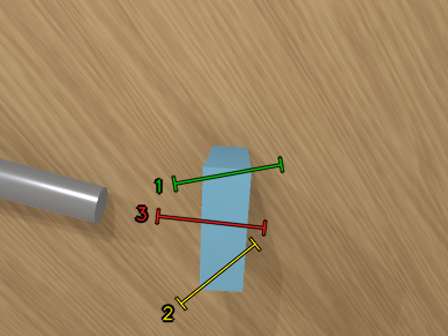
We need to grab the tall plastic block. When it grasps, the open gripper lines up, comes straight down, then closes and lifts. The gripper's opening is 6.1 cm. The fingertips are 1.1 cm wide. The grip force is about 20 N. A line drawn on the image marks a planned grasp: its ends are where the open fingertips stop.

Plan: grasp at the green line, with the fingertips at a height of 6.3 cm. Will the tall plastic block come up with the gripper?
Yes.
